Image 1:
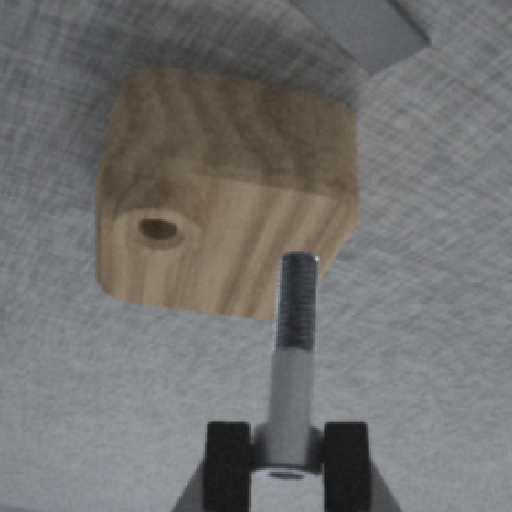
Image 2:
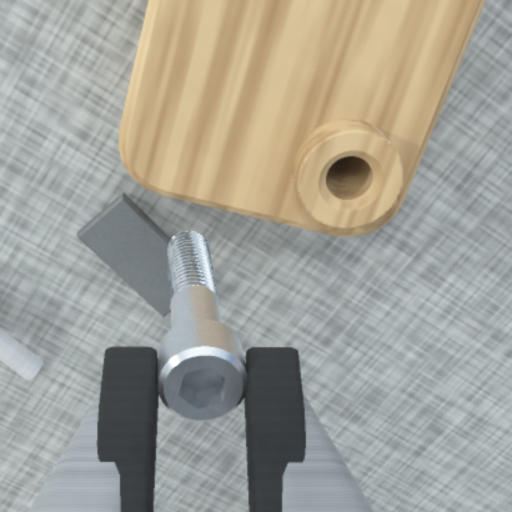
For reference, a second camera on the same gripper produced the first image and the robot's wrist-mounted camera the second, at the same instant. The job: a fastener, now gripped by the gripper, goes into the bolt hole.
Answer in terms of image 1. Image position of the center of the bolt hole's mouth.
(156, 235)

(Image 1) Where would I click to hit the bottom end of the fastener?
(299, 259)

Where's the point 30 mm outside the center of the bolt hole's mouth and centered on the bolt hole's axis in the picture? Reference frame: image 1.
(139, 361)

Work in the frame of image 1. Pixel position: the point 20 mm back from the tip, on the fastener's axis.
(293, 353)

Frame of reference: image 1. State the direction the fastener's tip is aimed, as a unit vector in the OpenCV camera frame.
[0.07, -0.91, 0.41]

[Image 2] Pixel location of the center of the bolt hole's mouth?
(351, 181)

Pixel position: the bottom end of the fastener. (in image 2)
(188, 248)

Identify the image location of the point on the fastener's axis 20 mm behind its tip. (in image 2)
(194, 303)

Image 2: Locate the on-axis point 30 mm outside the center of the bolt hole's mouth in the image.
(387, 250)

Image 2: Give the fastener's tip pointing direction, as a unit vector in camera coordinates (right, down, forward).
[-0.06, -0.43, 0.90]

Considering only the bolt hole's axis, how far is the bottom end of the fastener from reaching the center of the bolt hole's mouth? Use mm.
11.1 mm

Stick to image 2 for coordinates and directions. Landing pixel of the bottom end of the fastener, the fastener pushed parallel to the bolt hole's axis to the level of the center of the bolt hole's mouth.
(188, 223)

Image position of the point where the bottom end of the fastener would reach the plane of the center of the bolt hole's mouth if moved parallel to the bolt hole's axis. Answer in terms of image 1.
(300, 213)

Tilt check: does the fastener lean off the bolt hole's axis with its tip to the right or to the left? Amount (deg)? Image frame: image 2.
2° left

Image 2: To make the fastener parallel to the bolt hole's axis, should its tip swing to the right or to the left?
Right

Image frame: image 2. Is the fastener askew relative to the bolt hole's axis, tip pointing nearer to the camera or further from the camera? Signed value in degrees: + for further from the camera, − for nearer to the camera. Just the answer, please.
-1

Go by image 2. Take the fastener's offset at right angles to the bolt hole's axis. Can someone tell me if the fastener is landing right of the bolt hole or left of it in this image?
It's landing left of it.
